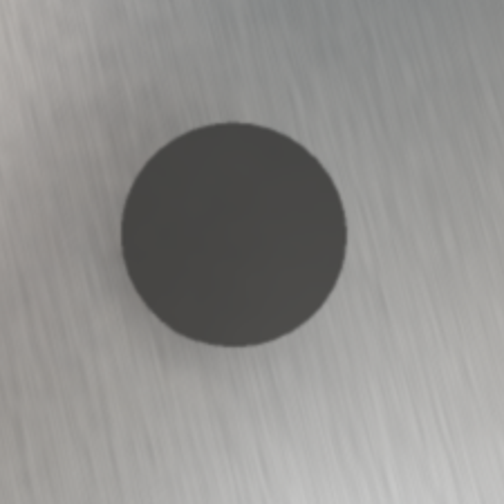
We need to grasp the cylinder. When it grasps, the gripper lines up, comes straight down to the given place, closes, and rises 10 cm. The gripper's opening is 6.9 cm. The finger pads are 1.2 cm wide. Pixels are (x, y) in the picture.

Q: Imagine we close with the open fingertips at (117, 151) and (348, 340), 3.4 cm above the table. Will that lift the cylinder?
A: Yes.
